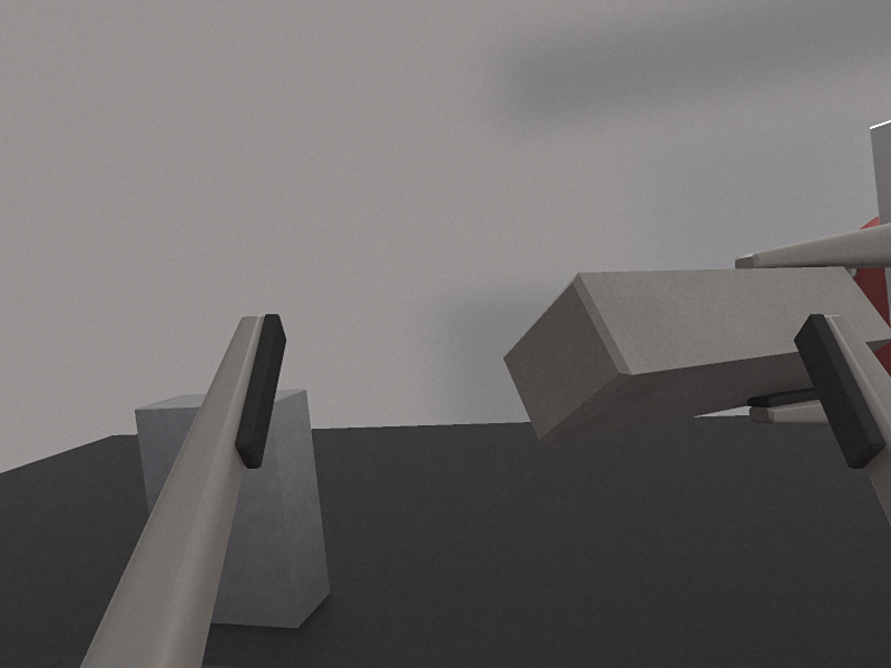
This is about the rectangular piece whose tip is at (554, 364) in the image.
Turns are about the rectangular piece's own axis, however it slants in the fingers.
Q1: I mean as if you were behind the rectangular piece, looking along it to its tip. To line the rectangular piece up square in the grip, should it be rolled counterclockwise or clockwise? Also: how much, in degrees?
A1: Counterclockwise, 29 deg
